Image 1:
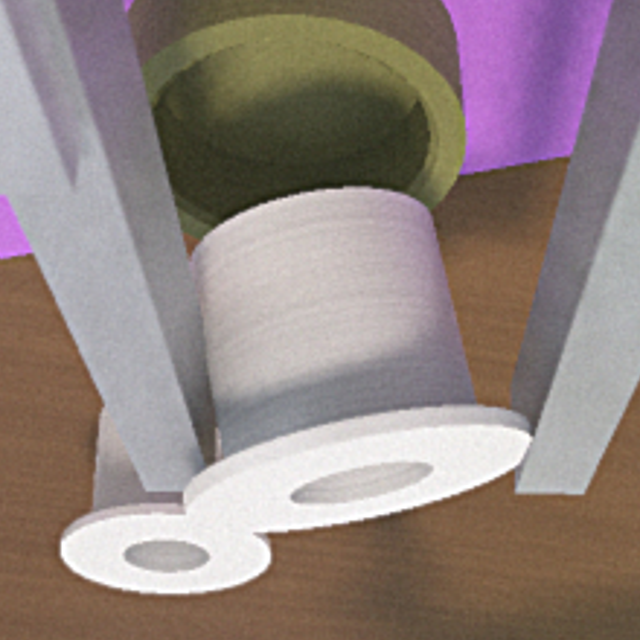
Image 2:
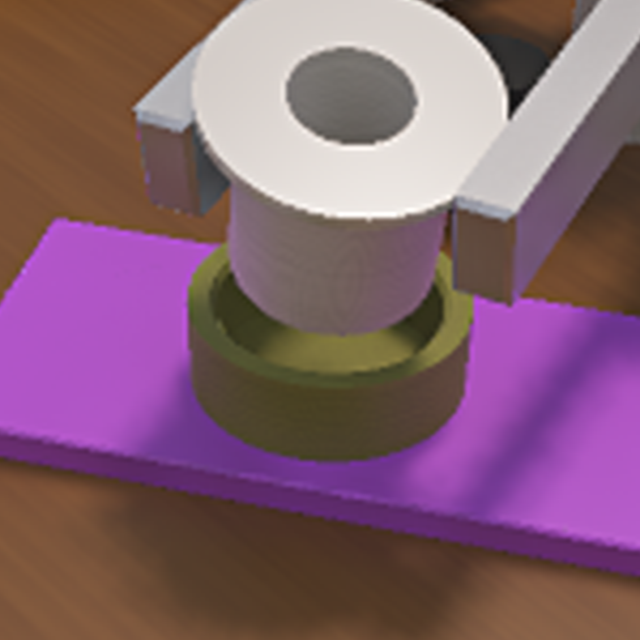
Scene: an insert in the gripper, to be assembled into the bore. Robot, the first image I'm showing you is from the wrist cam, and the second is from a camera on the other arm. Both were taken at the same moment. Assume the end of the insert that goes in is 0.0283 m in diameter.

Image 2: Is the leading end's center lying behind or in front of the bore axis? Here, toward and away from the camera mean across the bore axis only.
In front

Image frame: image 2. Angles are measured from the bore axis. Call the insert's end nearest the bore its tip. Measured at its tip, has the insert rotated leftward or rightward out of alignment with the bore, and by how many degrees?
Leftward, 3°

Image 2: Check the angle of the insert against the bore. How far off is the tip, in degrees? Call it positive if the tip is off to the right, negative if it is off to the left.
-3°

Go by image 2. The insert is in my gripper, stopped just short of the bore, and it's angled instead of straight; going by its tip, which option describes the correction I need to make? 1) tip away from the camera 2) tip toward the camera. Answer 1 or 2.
2

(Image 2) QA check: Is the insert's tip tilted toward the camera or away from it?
The tip is tilted 16° away from the camera.

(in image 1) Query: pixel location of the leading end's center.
(312, 249)

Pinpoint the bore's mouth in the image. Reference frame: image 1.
(290, 151)

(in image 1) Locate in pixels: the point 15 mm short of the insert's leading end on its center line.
(337, 371)

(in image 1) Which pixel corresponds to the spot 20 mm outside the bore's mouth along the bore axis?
(290, 294)

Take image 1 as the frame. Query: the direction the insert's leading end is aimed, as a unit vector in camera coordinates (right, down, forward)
[-0.20, -0.94, 0.27]

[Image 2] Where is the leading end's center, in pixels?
(332, 252)

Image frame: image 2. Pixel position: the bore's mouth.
(330, 297)

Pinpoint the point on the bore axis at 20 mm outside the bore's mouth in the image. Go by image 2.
(334, 172)

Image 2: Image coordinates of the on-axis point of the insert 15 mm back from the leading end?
(342, 173)

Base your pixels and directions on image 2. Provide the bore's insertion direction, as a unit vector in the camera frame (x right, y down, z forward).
[-0.05, 0.67, 0.74]

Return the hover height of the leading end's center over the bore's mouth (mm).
10.9

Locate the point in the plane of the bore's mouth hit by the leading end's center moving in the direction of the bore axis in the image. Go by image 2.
(330, 318)

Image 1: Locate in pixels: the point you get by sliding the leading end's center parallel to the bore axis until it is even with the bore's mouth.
(311, 175)

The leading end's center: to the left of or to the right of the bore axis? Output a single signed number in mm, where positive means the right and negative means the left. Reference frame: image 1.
2.4

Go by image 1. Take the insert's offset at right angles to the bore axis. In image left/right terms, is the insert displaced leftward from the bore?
No
